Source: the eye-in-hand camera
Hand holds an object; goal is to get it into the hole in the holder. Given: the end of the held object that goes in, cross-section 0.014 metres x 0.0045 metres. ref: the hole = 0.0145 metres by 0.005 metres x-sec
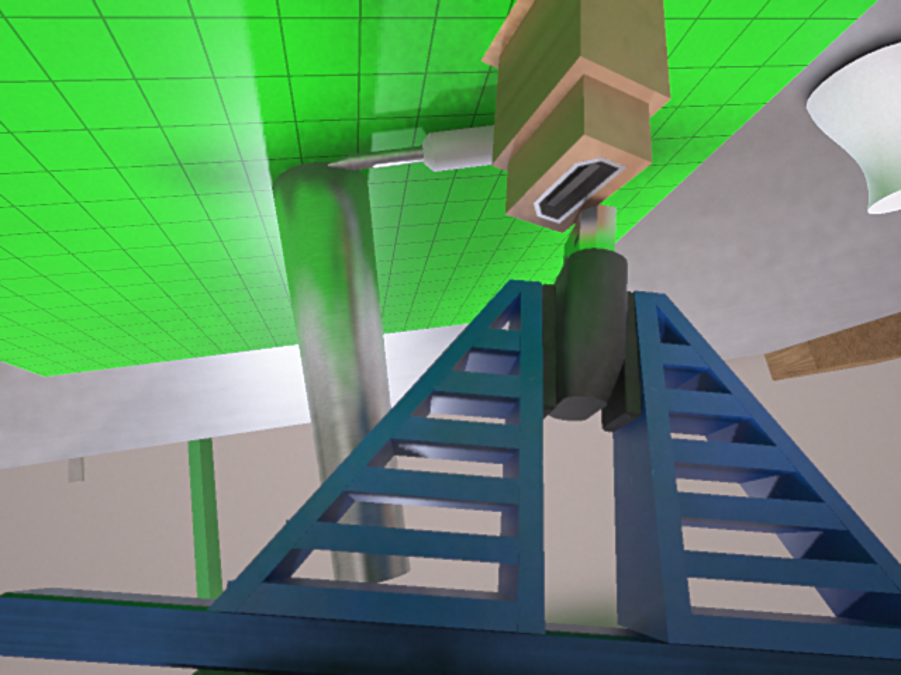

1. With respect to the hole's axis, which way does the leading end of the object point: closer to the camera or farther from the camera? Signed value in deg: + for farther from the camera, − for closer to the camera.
2
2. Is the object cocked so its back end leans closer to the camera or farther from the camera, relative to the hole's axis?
Closer
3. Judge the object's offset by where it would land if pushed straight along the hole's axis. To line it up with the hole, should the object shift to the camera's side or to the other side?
the camera's side
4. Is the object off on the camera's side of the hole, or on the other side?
the other side
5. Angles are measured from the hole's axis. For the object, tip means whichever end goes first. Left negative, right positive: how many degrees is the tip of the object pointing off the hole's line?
3°
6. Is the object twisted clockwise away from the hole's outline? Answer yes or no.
No
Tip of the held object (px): [586, 229]
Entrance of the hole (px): [571, 190]
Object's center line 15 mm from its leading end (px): [581, 316]
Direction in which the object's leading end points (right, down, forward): [0.14, -0.92, 0.36]
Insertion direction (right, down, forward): [0.08, -0.93, 0.35]
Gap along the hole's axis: 1.5 mm
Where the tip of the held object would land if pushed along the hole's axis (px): [586, 221]
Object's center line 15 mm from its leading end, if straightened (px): [587, 317]
